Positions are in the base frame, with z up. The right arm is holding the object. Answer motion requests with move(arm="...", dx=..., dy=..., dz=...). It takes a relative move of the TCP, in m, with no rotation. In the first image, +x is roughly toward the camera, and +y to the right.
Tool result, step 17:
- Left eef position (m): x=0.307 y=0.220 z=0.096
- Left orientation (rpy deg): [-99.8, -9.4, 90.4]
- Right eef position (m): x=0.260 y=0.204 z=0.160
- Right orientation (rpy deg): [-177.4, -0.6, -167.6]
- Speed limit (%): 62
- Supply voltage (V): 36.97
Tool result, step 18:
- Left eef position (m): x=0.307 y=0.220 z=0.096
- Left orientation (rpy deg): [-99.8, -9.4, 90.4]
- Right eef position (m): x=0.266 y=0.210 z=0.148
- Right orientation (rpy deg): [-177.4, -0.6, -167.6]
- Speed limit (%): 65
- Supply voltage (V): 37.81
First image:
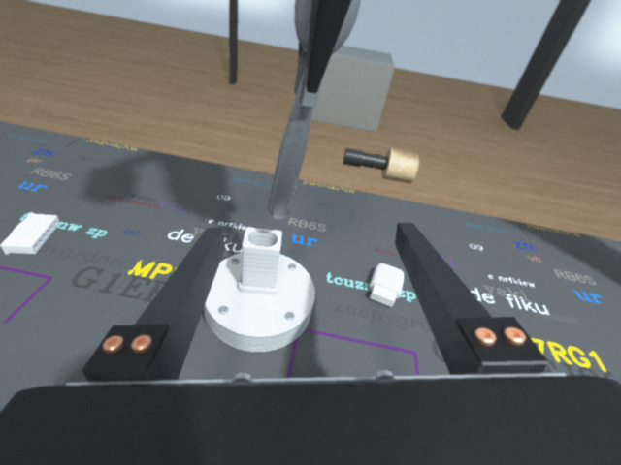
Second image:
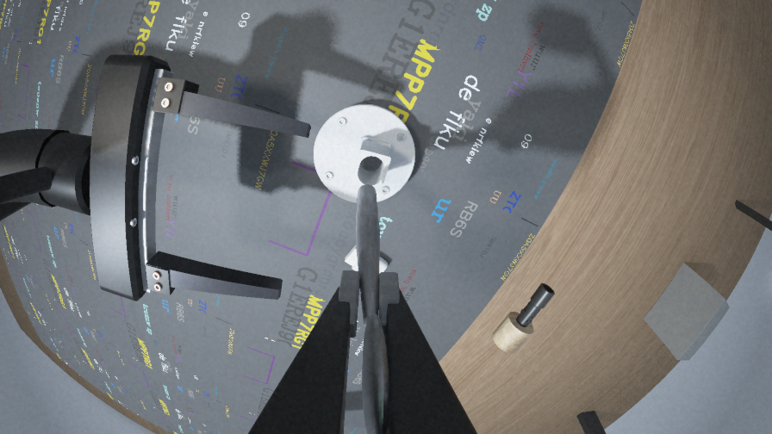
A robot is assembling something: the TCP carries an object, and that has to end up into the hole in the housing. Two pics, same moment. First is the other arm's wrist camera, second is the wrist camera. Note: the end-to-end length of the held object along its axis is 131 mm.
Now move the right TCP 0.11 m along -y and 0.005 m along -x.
move(arm="right", dx=-0.005, dy=-0.110, dz=0.000)
